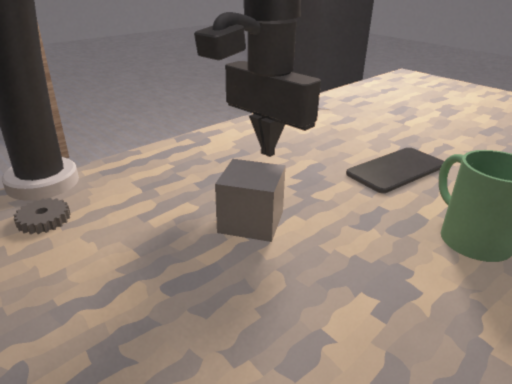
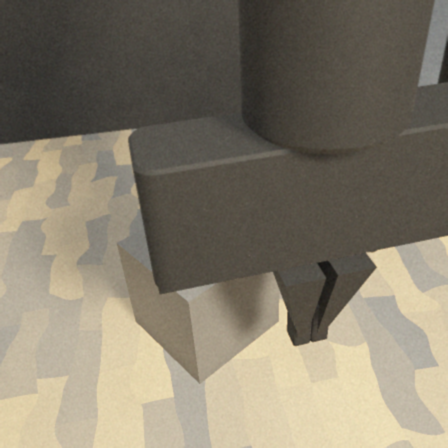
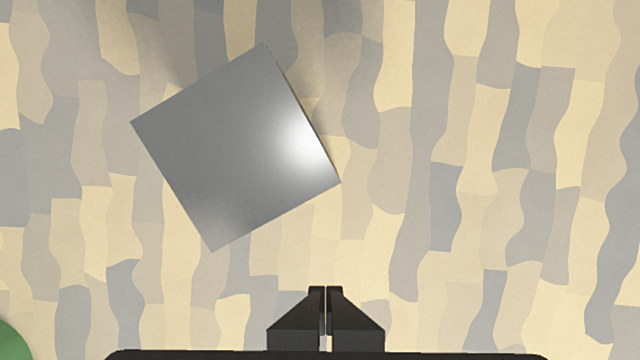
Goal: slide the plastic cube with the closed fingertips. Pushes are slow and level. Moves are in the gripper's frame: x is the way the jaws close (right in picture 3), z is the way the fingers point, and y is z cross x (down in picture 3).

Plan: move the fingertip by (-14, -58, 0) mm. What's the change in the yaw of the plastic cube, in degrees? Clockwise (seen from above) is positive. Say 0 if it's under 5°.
-16

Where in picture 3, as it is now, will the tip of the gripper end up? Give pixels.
(294, 173)

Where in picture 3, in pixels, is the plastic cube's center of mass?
(254, 149)

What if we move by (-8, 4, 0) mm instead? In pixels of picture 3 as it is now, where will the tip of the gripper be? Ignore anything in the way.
(309, 303)

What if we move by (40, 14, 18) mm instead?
(400, 302)

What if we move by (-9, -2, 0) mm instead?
(305, 291)

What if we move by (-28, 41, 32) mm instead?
(279, 331)
